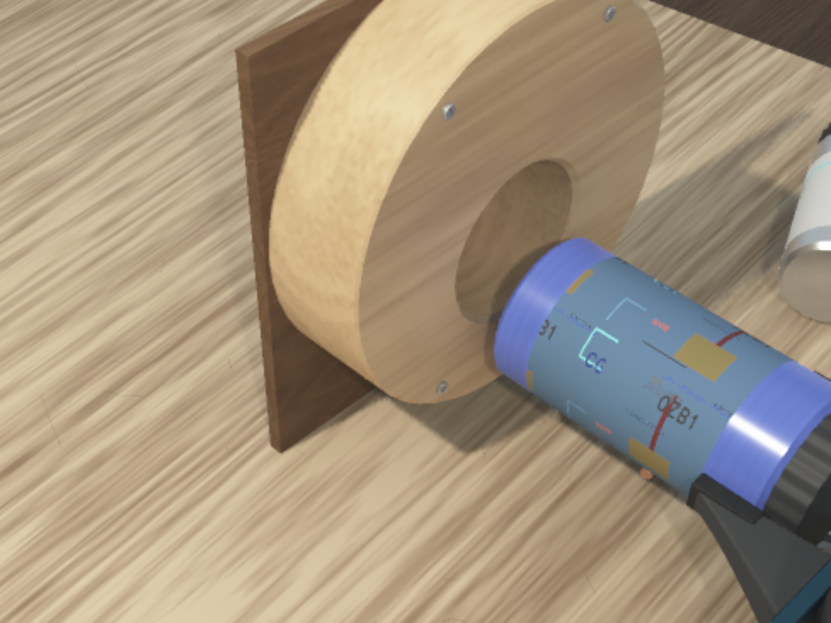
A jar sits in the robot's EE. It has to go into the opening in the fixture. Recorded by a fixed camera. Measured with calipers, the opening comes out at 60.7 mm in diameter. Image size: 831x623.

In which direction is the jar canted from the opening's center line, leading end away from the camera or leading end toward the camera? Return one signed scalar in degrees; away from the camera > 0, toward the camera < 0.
-3
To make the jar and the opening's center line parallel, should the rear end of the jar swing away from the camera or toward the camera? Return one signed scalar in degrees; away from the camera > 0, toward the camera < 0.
-3
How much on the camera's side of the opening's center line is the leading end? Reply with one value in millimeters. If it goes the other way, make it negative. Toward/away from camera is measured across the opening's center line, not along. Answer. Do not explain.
-16.5
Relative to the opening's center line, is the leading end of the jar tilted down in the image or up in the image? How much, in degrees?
0 degrees
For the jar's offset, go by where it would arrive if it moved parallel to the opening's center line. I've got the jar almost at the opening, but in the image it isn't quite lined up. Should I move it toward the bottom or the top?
top
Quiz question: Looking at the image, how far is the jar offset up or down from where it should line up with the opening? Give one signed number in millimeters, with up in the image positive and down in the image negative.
-14.5 mm
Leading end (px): (542, 305)
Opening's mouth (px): (519, 242)
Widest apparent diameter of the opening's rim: 175 px
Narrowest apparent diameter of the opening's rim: 85 px
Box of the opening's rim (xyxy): [459, 163, 576, 318]
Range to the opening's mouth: 54.6 cm
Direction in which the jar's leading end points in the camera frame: [-0.70, -0.51, 0.50]
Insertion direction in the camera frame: [-0.67, -0.50, 0.55]
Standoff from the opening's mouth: 12.1 mm
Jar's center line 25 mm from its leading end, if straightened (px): (597, 338)
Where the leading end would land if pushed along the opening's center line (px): (516, 289)
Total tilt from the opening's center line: 3 degrees
